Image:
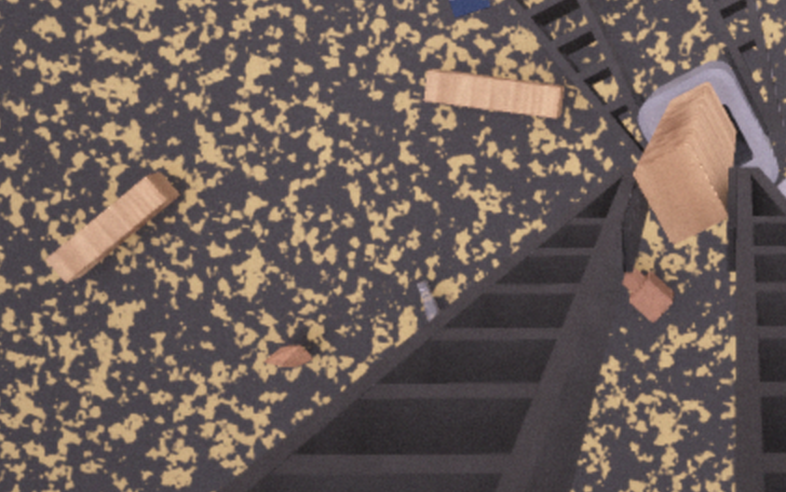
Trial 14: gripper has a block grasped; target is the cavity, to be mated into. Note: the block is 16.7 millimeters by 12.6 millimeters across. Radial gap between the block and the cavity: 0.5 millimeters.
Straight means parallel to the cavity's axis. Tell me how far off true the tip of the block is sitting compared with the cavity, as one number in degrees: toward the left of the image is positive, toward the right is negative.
-2.1°
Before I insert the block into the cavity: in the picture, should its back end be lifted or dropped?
Lifted
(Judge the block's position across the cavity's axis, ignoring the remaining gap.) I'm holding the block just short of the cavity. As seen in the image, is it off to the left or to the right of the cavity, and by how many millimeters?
To the left, 4 mm
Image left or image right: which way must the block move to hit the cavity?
Image right
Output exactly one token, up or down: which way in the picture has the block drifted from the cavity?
up
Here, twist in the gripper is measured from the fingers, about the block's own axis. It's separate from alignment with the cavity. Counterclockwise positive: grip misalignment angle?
+27.0°
